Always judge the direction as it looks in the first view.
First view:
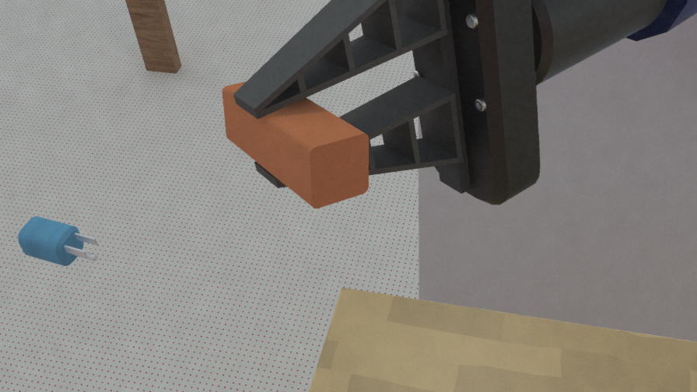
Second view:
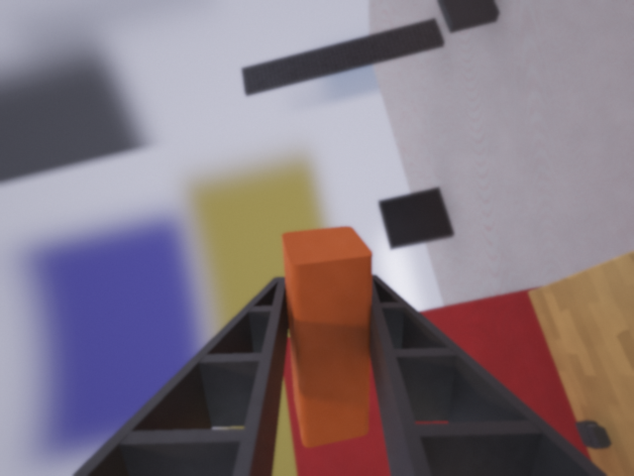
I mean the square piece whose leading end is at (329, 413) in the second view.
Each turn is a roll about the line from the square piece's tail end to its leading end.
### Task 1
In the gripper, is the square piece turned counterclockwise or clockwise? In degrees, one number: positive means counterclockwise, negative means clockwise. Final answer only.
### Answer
-12
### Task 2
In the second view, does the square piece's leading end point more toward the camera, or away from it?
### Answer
Away
